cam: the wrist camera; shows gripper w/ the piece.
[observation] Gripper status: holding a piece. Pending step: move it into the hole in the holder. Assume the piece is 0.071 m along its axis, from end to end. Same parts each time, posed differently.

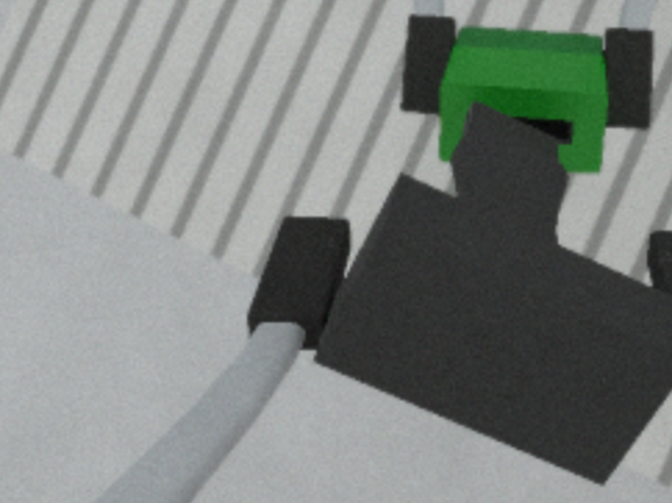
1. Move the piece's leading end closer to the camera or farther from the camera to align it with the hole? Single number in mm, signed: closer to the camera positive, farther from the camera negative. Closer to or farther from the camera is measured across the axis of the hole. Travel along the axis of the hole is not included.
-1
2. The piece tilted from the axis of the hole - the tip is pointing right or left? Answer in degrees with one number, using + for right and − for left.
-2
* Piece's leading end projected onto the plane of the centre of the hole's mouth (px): (511, 125)

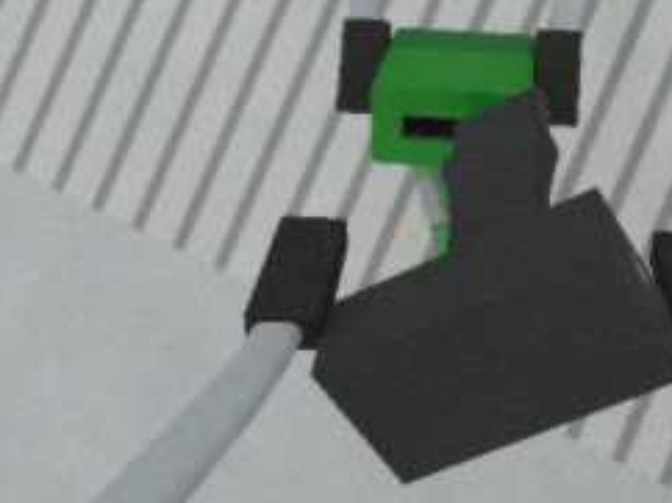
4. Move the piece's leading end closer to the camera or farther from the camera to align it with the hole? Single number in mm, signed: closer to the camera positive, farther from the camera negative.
-9
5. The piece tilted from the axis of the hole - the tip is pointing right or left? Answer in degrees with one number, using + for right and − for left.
-3
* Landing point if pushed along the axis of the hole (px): (501, 101)

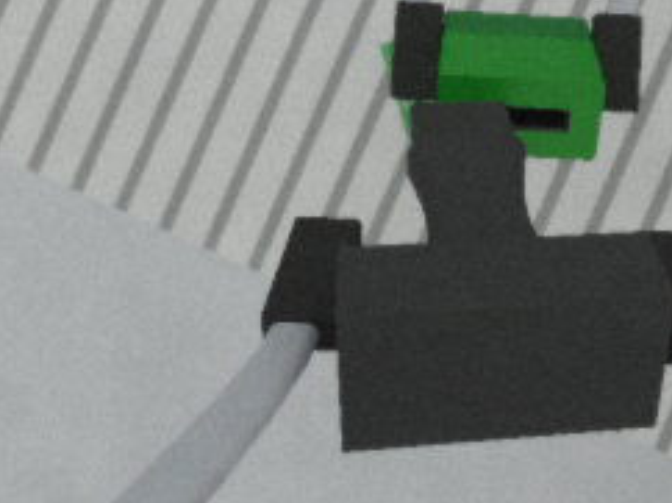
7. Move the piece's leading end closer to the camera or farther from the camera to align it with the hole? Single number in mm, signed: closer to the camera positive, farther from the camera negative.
-3
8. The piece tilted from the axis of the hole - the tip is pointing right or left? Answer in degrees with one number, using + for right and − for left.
-7
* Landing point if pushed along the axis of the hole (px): (457, 106)

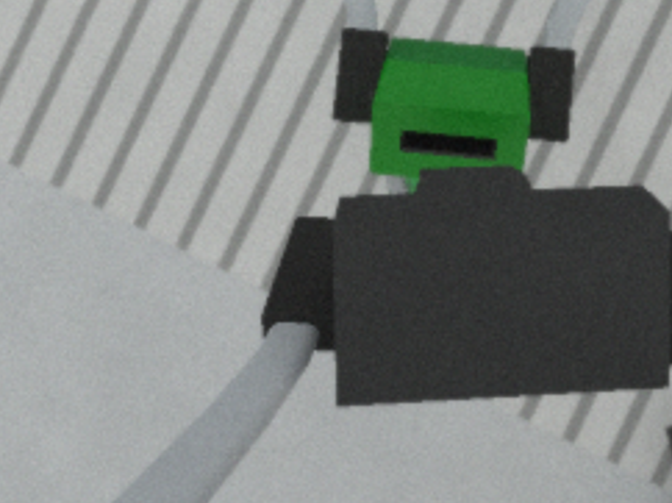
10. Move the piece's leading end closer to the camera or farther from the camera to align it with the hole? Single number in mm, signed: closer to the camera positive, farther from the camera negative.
0
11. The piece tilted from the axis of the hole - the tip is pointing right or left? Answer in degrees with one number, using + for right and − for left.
-5
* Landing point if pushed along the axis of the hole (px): (467, 148)

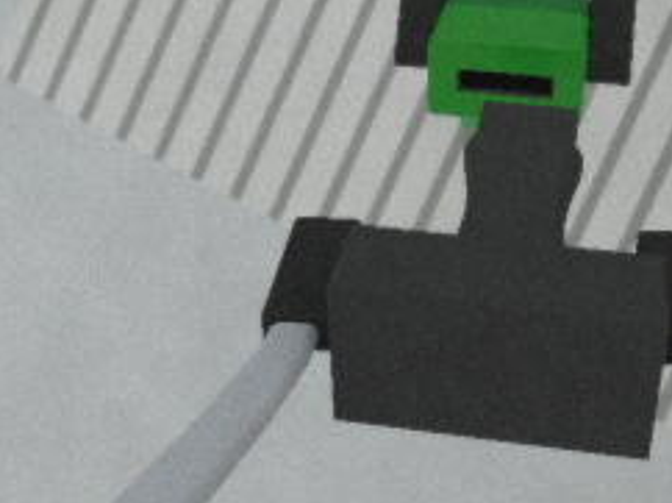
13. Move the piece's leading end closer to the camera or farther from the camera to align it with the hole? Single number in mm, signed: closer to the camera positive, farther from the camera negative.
-2
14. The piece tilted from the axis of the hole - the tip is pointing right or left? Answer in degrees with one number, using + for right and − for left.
0
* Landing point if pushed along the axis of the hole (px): (534, 83)

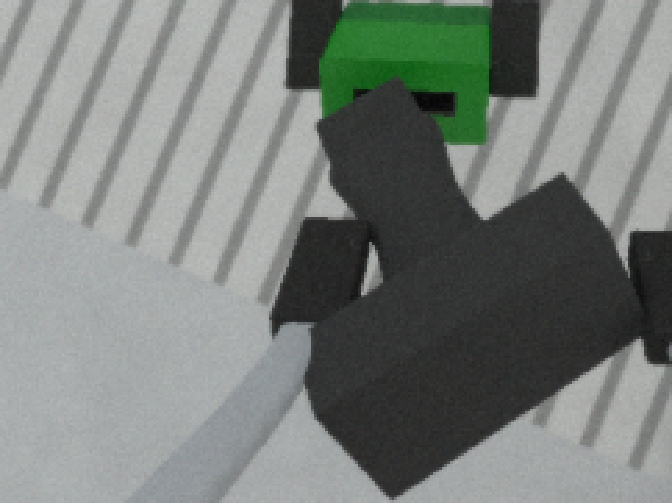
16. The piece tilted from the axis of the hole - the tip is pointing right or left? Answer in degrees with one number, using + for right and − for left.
-24
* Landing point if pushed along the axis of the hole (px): (362, 96)

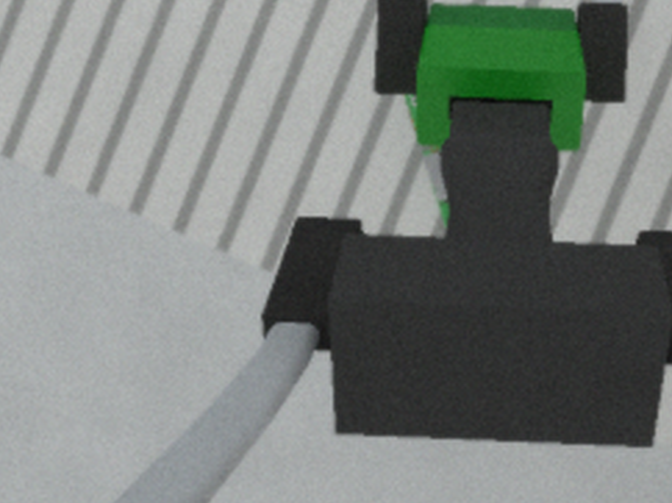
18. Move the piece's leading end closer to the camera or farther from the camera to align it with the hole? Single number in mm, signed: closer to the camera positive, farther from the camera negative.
0
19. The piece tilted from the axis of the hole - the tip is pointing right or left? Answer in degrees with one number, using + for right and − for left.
0
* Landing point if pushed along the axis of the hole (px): (500, 110)
